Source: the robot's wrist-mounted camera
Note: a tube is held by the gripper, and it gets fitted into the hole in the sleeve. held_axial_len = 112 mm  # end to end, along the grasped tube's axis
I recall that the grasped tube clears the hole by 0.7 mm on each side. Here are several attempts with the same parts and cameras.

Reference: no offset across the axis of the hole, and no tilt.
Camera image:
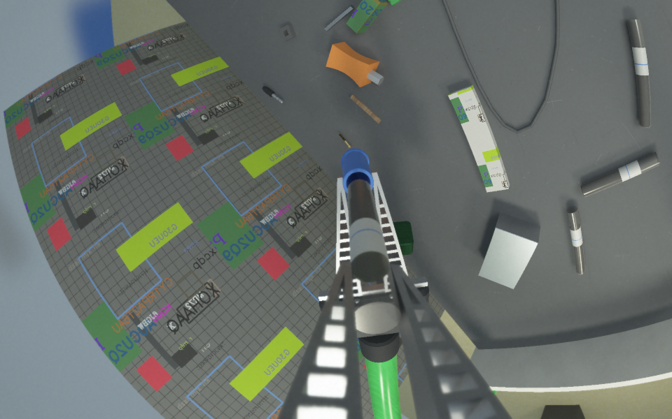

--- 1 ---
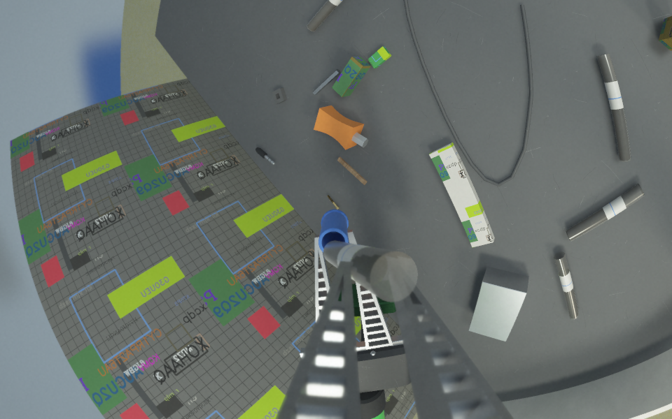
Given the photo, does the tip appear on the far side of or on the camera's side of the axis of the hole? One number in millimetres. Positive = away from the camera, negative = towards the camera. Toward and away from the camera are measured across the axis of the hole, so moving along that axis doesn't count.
2.5

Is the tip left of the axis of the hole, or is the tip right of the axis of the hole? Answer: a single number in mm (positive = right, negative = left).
1.2

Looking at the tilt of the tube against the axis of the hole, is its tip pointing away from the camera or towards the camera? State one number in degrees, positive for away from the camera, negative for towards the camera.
18.2

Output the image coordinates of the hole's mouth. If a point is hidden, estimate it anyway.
[333, 242]

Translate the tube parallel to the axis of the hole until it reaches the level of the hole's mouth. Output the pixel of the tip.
[334, 245]

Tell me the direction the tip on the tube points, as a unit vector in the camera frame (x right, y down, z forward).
[-0.17, 0.08, 0.98]

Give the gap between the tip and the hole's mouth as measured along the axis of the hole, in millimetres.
12.4

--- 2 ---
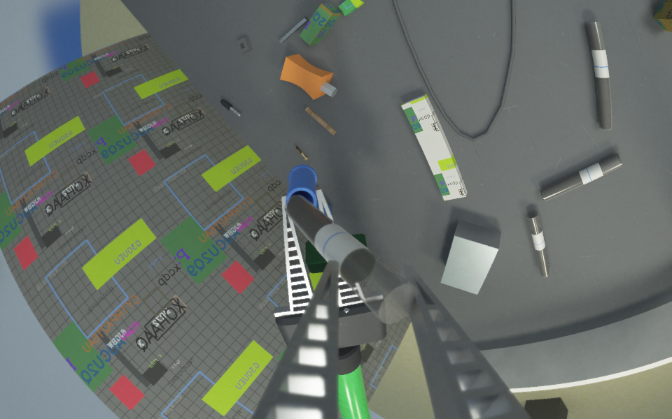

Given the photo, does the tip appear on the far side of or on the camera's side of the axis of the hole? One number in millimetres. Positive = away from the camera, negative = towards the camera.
-2.5

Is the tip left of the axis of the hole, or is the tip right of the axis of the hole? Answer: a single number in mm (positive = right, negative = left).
-3.5

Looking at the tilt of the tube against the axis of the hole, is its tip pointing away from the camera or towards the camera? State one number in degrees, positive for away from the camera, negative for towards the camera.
7.3

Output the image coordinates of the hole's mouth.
[301, 202]

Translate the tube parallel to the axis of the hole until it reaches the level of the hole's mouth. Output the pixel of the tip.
[296, 198]

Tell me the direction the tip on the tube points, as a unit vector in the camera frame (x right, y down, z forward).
[-0.42, -0.30, 0.86]

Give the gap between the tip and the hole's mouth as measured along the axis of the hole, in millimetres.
13.8

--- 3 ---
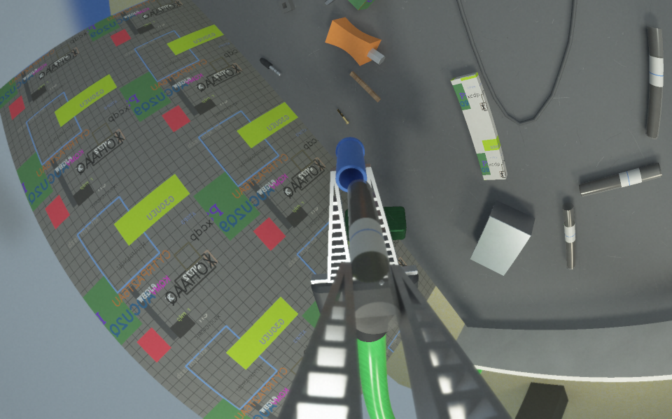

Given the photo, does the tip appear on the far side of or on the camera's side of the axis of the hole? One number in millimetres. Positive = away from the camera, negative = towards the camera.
2.1

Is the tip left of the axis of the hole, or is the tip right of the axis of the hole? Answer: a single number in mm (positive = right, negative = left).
5.1

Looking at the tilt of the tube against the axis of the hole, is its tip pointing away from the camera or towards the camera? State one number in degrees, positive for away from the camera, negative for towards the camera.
7.7

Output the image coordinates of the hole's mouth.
[351, 179]

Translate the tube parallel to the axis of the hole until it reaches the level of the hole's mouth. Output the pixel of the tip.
[358, 181]

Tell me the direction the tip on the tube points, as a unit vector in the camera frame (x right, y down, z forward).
[0.02, -0.44, 0.90]

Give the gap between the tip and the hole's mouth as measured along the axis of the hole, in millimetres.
12.4

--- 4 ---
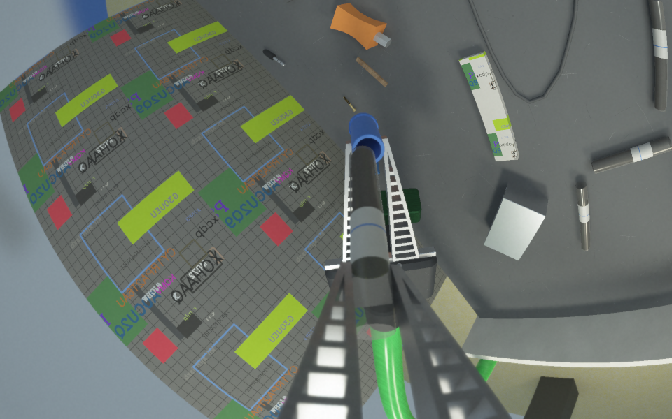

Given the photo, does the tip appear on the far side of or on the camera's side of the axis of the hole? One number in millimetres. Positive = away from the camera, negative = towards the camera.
-2.5

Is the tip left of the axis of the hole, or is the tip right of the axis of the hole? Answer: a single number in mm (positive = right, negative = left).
-4.8

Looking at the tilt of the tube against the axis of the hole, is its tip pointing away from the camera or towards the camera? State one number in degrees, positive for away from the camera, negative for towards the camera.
-9.2

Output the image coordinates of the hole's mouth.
[368, 150]

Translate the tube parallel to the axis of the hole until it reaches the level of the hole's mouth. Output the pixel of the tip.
[360, 147]

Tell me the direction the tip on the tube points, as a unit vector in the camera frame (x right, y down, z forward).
[0.03, -0.68, 0.73]

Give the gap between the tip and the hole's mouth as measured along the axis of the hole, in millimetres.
14.4

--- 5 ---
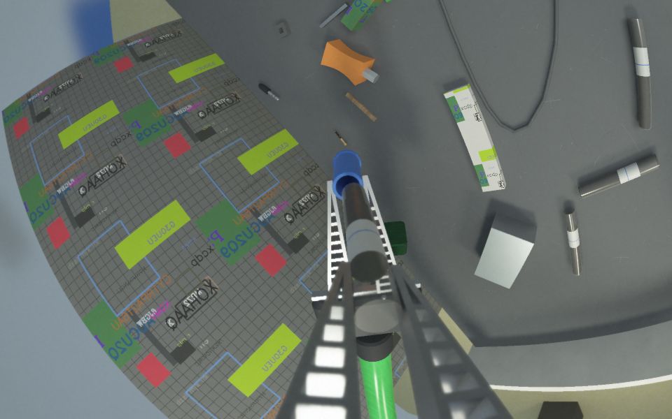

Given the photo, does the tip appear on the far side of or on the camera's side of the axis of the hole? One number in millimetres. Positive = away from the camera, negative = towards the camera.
0.7

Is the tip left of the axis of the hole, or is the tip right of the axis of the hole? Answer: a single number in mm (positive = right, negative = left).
3.6

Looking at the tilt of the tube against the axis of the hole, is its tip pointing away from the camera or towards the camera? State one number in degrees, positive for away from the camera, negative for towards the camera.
2.9

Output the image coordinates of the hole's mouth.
[347, 186]

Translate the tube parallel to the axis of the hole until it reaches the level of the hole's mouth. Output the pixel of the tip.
[353, 187]

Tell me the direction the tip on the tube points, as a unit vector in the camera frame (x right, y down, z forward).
[-0.02, -0.41, 0.91]

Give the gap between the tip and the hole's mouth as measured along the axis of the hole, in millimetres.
10.6

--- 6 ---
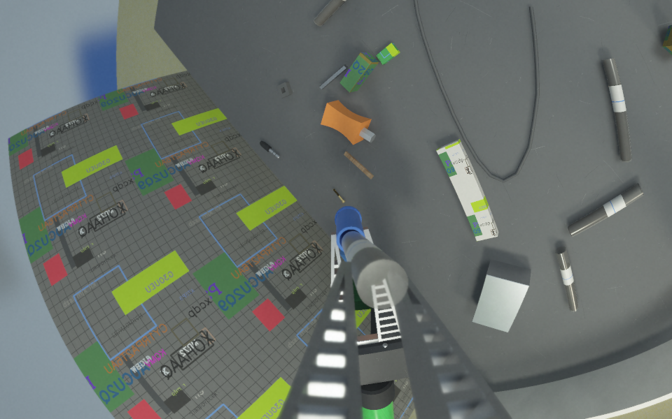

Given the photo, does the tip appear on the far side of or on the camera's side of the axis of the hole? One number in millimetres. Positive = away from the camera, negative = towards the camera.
-4.1

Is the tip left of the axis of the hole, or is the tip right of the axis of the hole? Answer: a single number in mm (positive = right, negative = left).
1.2

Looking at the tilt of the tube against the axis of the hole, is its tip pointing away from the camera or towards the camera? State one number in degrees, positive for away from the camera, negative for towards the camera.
14.7

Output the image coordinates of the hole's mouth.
[350, 240]

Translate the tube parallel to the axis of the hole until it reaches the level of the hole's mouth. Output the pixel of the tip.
[351, 234]

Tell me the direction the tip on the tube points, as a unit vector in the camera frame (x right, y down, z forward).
[-0.02, 0.00, 1.00]

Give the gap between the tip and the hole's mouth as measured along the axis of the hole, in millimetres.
15.3

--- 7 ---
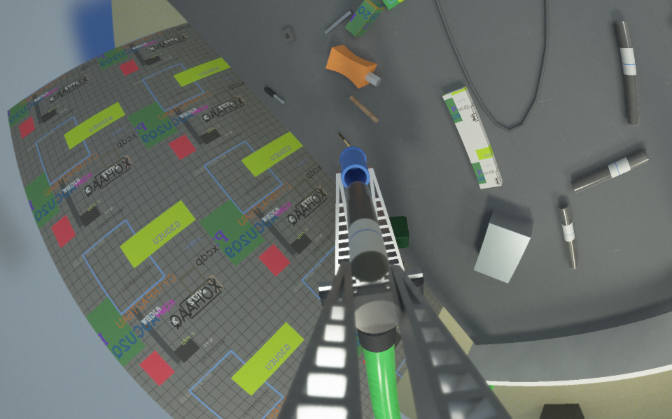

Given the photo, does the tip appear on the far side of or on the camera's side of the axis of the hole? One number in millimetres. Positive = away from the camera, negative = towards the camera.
-0.6

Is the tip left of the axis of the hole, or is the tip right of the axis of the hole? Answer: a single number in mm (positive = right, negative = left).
0.2

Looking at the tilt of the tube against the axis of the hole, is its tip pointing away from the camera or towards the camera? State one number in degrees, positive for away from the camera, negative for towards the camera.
0.8

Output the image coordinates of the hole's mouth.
[355, 178]

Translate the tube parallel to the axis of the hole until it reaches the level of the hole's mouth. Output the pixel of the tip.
[355, 177]

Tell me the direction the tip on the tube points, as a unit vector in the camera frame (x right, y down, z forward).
[0.01, -0.42, 0.91]

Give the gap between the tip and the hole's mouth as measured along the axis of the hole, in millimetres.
29.5
